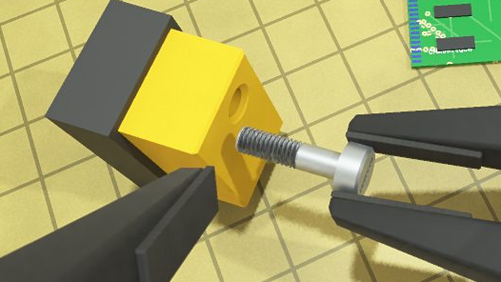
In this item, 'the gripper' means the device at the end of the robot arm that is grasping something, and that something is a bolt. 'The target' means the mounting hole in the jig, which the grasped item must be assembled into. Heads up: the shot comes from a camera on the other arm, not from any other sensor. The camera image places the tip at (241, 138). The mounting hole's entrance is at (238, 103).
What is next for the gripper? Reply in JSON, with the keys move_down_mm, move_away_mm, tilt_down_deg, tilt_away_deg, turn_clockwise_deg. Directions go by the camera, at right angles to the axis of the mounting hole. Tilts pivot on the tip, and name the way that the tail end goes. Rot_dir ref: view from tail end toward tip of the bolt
{"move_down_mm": -9.3, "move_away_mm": 4.8, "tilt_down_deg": 1, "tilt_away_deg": 1, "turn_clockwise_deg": 0}

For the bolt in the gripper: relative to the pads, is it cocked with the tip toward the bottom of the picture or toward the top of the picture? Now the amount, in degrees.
Up, 7.0°
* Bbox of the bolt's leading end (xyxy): [235, 125, 248, 152]
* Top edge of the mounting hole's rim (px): (243, 89)
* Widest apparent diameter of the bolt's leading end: 27 px
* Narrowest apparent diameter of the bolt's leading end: 11 px
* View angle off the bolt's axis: 67.4°
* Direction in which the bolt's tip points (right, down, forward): [-0.95, -0.26, 0.15]
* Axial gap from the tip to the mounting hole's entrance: 6.1 mm
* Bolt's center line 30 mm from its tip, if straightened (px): (341, 169)
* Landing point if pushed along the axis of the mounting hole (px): (222, 132)
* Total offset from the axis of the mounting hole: 10.5 mm
